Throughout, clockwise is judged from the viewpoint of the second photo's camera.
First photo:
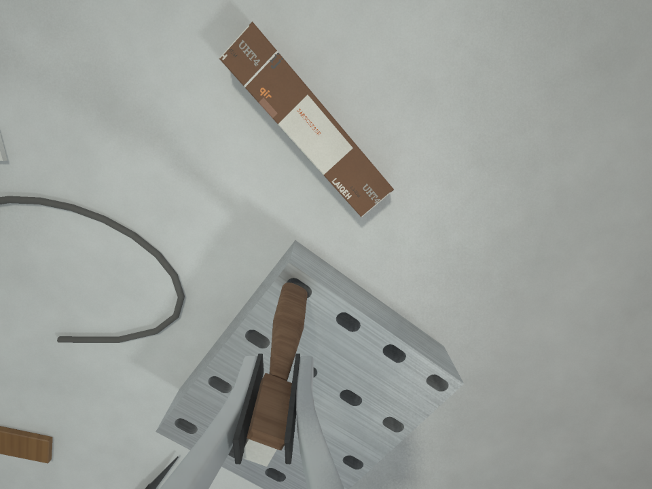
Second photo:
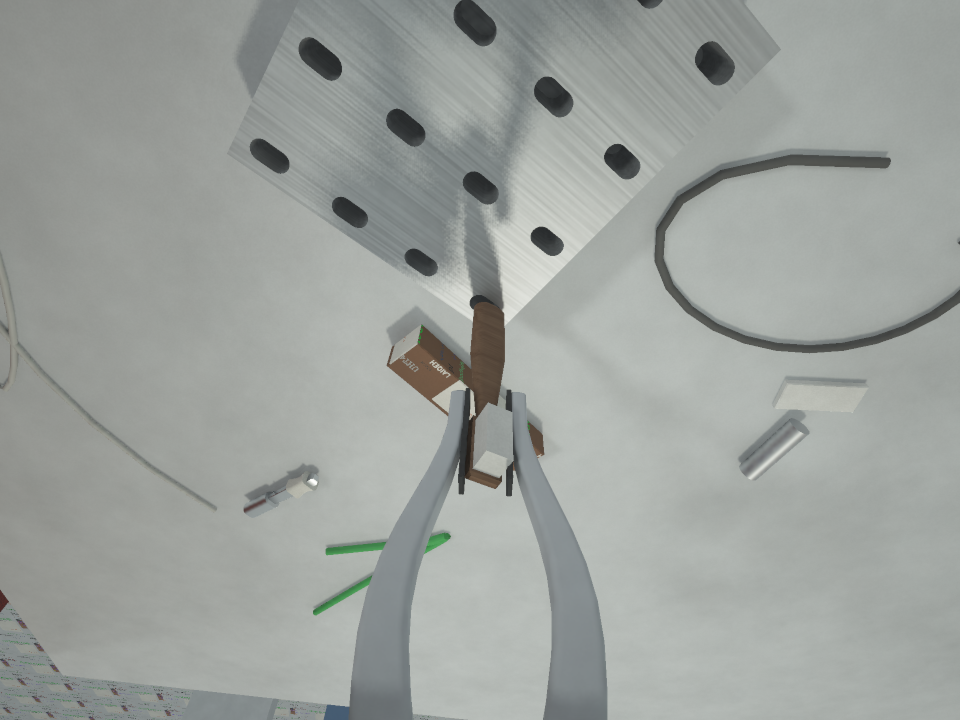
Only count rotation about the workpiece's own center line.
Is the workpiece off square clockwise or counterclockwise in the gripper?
Clockwise

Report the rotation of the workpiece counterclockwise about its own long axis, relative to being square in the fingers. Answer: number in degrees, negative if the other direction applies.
-26
